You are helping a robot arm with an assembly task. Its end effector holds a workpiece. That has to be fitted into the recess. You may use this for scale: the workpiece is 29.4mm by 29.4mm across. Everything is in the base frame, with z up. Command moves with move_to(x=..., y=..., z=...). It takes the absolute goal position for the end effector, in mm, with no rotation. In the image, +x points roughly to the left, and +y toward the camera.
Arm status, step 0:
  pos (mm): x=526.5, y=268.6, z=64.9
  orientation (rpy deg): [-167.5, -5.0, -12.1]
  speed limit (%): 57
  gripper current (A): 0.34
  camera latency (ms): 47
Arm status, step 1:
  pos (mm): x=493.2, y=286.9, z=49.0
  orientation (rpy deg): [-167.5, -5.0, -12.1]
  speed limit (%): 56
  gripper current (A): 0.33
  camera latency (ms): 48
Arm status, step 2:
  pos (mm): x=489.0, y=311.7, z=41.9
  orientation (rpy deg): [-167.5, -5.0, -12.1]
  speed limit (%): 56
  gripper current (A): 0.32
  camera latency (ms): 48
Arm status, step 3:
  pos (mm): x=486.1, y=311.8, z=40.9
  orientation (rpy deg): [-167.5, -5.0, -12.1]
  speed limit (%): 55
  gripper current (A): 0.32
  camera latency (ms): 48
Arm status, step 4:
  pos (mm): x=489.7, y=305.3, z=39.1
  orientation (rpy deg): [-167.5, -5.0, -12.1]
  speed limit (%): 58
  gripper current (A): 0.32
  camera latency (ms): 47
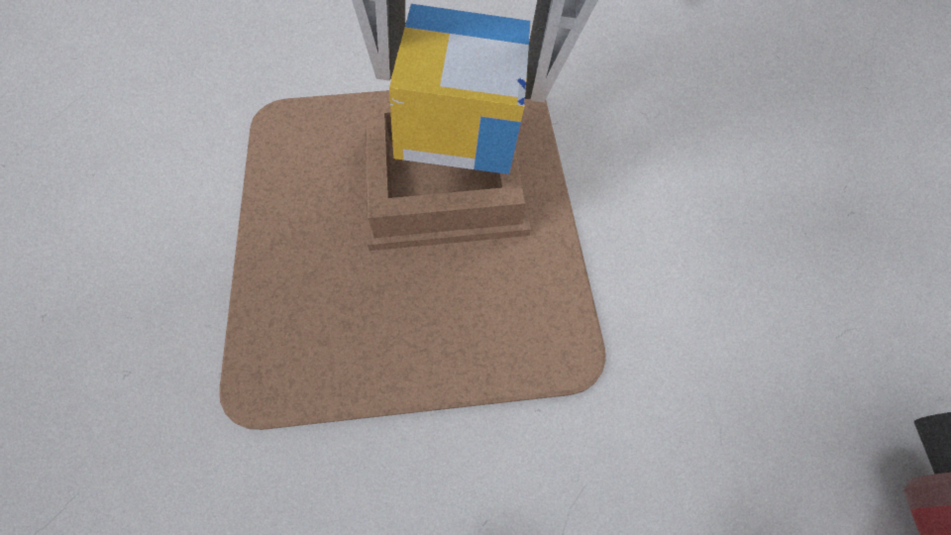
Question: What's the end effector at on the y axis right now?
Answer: 305.3

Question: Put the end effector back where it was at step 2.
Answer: move_to(x=489.0, y=311.7, z=41.9)

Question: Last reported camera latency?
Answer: 47 ms
